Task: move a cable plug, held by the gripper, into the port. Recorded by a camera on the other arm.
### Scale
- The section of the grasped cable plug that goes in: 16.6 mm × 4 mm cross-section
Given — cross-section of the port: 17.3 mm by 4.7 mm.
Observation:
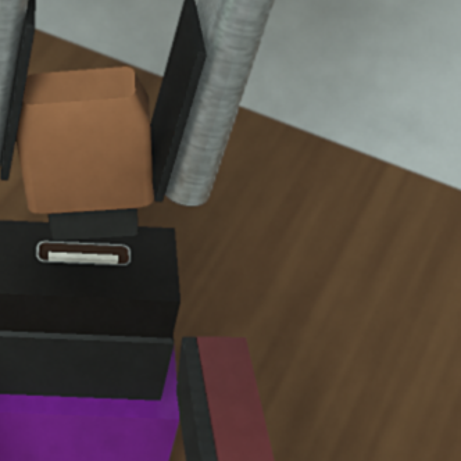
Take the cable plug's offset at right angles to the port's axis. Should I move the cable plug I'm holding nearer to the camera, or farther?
I should move it nearer.

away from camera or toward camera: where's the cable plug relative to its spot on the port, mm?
away from camera, 3 mm

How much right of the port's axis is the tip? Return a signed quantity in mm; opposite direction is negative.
2

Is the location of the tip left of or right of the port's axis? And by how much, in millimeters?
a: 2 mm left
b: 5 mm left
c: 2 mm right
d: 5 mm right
c
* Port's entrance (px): [83, 253]
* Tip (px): [94, 231]
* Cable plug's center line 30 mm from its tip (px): [80, 107]
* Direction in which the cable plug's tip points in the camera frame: [0.11, 0.60, 0.79]
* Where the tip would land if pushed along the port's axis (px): [93, 243]
